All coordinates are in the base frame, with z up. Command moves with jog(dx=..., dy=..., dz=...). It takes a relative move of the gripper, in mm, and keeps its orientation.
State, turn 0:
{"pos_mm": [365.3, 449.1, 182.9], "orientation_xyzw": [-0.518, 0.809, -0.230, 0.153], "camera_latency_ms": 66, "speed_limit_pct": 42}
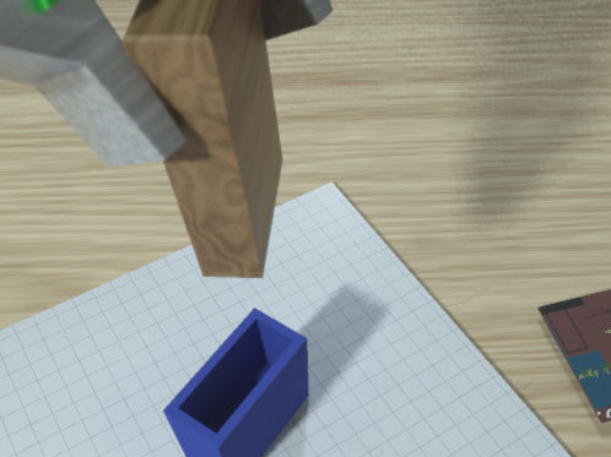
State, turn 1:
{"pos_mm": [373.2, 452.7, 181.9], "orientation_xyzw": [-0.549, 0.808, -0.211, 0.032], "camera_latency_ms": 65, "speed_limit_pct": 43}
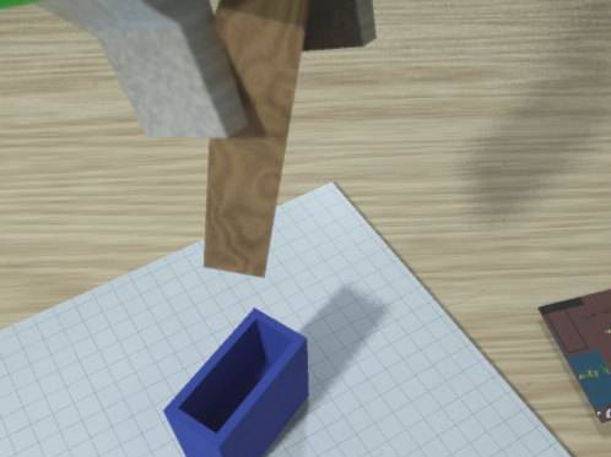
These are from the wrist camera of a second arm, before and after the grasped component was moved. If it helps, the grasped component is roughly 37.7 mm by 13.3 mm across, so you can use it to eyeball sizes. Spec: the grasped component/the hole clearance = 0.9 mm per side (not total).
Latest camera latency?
65 ms

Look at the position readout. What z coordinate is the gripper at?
181.9 mm
